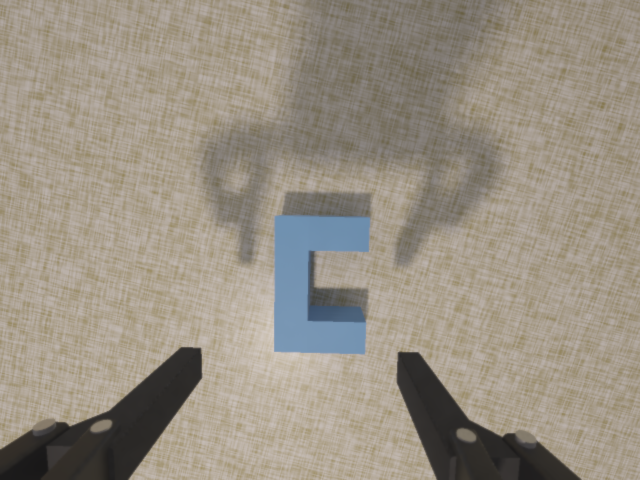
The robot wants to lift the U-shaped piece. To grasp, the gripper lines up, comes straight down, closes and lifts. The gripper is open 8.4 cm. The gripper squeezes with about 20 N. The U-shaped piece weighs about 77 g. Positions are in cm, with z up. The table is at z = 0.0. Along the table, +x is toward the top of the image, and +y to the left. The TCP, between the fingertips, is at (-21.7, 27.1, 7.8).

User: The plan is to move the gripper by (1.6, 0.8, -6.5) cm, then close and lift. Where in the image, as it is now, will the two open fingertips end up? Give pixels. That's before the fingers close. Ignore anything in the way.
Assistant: (229, 288) and (361, 290)

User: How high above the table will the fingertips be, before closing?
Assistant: 1.3 cm

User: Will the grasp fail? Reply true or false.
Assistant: false

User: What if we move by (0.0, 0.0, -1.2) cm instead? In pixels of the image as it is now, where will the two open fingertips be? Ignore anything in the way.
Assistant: (212, 350) and (390, 354)

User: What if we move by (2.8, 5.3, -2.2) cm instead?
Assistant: (111, 287) and (280, 290)

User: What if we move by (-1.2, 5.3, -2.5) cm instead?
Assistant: (121, 360) and (282, 364)
